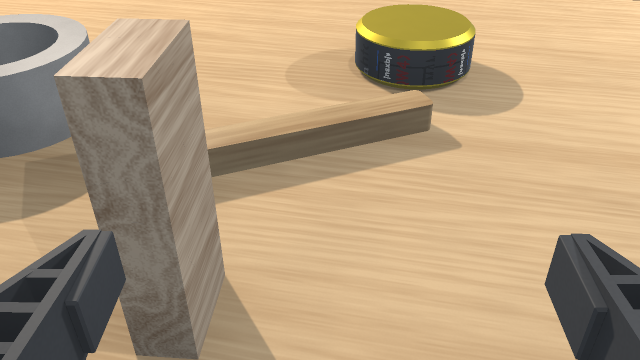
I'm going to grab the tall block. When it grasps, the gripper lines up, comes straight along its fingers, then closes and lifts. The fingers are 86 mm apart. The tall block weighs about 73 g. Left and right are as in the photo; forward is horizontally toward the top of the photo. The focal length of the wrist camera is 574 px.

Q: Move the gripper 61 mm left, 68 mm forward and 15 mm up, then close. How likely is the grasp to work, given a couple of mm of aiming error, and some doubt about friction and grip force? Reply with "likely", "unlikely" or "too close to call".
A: likely

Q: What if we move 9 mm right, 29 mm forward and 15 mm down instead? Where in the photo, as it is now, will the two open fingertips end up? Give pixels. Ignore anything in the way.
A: (198, 222) and (533, 225)
